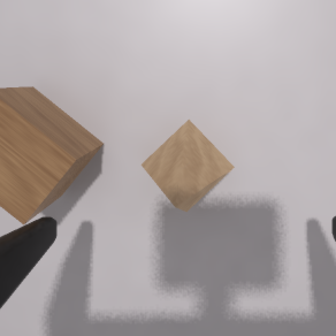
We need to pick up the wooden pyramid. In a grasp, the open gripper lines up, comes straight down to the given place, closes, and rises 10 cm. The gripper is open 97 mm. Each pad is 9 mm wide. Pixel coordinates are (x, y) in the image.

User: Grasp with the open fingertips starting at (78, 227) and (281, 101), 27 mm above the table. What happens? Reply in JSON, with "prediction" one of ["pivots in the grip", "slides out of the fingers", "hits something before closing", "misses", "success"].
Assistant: {"prediction": "success"}
